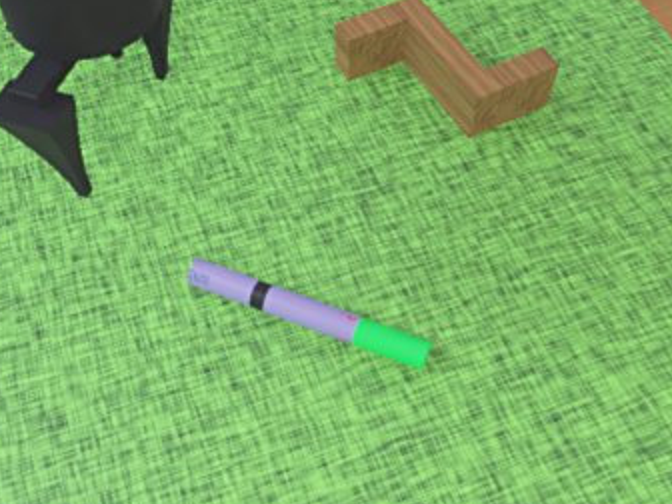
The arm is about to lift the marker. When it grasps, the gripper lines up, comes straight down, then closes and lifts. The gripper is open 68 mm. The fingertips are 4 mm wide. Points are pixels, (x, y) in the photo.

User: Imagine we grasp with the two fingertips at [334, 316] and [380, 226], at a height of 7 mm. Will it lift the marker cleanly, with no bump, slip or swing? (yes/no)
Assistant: no
